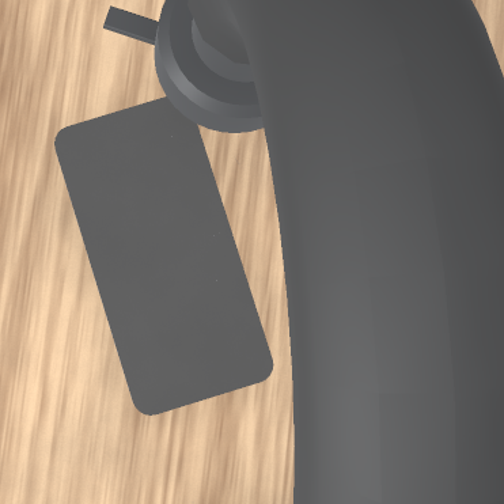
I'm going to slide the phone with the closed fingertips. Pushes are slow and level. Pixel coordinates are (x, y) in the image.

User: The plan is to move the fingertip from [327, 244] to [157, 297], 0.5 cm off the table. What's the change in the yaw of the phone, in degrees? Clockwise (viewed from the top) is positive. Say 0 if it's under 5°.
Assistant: 30
